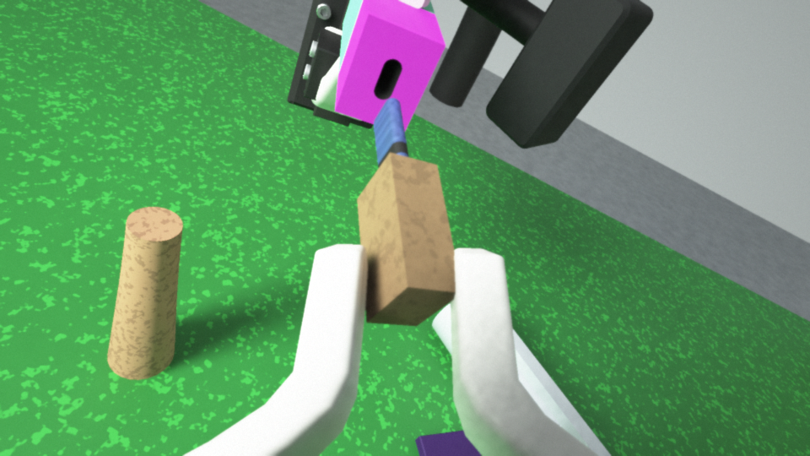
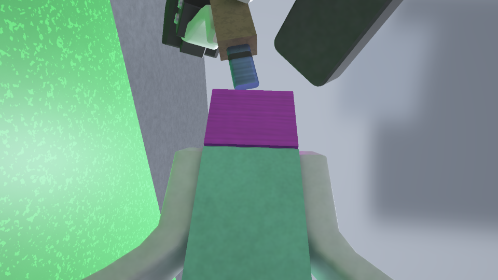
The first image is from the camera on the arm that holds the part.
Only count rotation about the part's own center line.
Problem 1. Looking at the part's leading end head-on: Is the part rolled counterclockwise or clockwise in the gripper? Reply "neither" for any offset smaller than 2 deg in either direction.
counterclockwise
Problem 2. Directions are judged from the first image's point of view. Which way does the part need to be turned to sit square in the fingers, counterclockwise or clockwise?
counterclockwise
